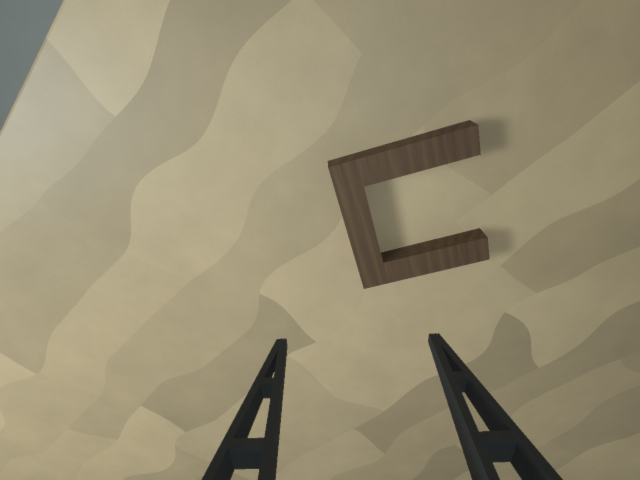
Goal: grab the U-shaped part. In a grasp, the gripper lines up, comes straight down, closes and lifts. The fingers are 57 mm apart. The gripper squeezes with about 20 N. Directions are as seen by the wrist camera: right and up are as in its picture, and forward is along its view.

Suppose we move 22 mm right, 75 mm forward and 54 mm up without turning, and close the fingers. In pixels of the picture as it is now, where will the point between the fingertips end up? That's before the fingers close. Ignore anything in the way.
(381, 216)

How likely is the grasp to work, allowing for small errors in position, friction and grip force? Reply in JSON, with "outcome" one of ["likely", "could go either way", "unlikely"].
{"outcome": "likely"}
